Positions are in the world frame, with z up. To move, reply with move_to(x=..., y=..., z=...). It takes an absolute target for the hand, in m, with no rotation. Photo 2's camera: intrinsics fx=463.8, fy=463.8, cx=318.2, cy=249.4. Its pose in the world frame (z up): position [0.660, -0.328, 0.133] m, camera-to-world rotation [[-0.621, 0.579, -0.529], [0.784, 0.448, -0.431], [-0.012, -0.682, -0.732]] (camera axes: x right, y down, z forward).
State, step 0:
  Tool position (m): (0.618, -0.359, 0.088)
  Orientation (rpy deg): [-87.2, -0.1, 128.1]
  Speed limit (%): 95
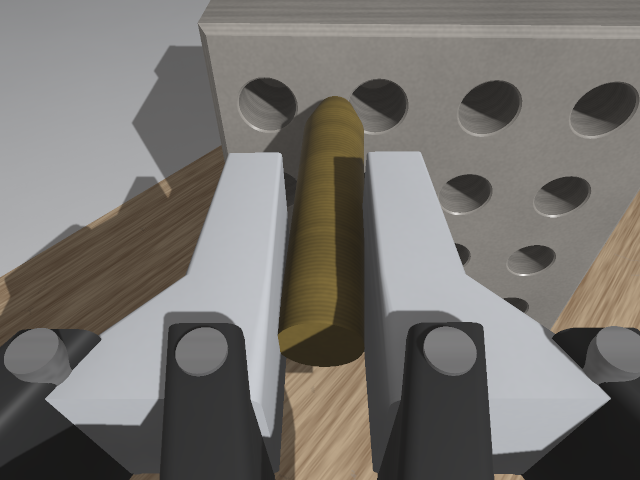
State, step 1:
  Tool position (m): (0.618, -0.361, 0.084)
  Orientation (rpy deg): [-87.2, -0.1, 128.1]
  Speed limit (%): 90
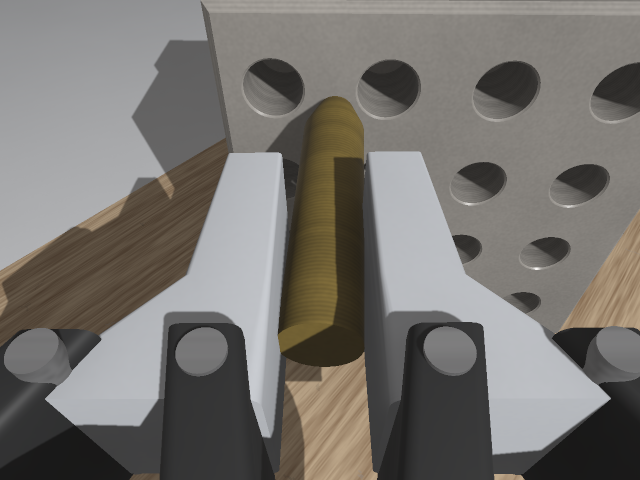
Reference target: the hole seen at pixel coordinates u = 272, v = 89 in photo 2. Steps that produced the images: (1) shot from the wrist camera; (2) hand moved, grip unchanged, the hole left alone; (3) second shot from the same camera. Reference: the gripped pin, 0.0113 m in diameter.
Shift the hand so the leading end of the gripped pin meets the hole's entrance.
move_to(x=0.624, y=-0.372, z=0.088)
